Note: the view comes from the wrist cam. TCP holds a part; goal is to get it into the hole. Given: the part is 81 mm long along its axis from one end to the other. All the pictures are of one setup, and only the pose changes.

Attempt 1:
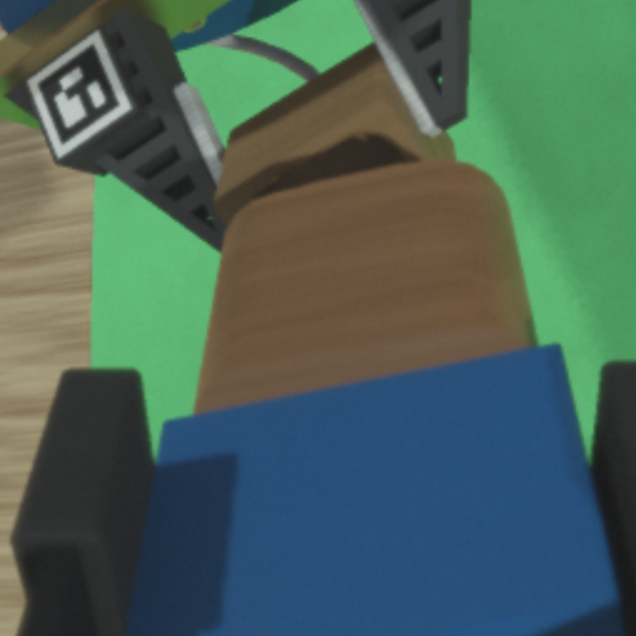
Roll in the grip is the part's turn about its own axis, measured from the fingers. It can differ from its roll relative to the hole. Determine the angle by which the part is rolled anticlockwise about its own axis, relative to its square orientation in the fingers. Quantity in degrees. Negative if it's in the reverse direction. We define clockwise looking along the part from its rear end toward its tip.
13
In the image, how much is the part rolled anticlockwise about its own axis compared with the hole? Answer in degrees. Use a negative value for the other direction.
-20
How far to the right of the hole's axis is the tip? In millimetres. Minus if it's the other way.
4.1
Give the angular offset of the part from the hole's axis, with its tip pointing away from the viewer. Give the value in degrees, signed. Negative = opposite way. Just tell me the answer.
0
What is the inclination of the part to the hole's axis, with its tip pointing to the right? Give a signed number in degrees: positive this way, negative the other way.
0
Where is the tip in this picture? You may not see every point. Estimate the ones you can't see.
(368, 220)
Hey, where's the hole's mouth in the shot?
(339, 210)
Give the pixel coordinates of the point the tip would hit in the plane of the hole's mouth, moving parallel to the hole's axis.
(368, 191)

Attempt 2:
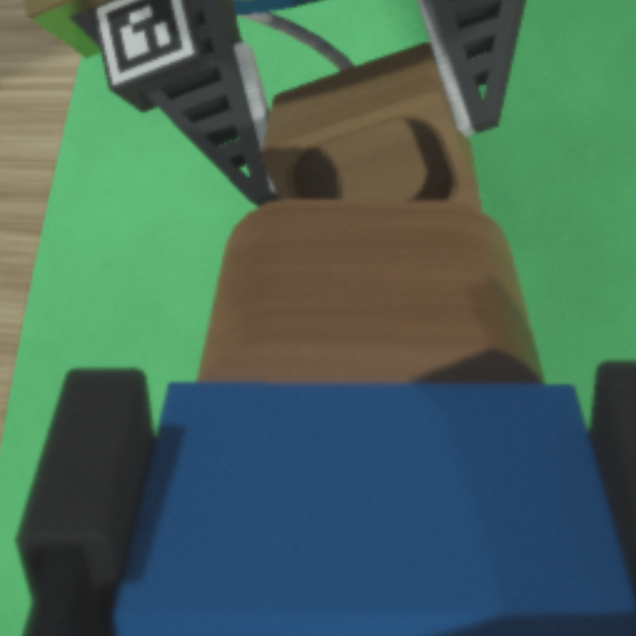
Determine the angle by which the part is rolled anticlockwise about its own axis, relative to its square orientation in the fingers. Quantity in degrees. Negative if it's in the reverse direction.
-2
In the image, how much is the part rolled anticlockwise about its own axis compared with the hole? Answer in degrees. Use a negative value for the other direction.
-21
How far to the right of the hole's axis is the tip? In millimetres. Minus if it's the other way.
-0.7
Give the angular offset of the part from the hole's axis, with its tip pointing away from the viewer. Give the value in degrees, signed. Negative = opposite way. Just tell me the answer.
3
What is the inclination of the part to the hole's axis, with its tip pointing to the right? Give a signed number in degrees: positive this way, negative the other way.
-1
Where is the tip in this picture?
(366, 251)
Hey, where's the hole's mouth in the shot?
(372, 183)
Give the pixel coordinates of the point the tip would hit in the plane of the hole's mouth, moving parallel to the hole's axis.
(368, 169)
